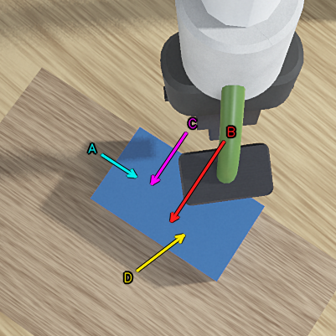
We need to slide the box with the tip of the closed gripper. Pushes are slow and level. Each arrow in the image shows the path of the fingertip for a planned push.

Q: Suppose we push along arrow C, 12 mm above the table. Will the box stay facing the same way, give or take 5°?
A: No.
